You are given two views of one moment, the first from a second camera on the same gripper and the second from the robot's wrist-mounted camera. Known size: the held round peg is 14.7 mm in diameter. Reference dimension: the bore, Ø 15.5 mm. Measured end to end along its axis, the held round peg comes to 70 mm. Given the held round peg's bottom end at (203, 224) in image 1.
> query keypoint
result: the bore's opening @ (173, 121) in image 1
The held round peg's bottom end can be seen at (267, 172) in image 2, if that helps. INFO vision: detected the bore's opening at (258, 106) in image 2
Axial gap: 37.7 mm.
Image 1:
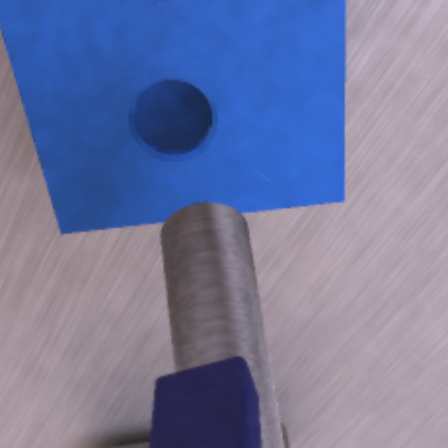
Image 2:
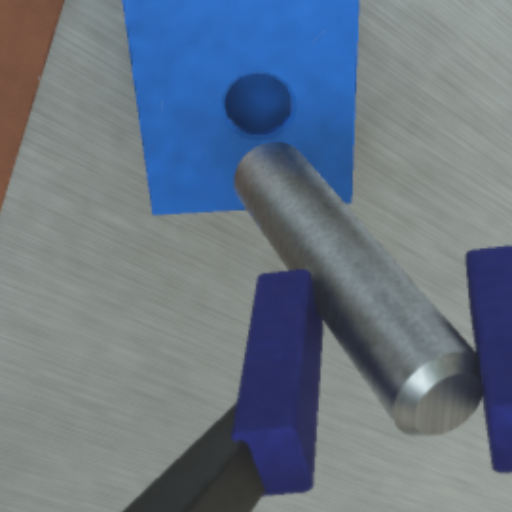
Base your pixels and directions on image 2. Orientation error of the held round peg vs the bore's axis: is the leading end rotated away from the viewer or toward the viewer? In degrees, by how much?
Away, 0.4°
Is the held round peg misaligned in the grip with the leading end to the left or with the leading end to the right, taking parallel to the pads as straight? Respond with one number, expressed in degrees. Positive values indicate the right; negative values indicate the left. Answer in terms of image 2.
-25.8
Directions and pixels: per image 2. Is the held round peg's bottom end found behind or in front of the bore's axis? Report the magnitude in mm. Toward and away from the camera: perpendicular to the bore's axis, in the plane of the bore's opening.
In front, 4.7 mm
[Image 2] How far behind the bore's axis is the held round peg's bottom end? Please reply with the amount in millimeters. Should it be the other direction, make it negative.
-4.7
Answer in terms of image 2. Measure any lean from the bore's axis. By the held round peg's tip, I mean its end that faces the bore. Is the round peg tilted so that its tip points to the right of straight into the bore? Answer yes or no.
no
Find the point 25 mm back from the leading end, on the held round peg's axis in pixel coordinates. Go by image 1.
(220, 350)
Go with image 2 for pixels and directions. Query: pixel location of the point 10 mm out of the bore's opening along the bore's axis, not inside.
(262, 127)
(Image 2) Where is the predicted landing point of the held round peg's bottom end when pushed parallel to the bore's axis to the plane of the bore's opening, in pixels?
(252, 88)
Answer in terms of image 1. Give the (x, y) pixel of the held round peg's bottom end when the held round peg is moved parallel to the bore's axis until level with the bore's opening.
(196, 112)
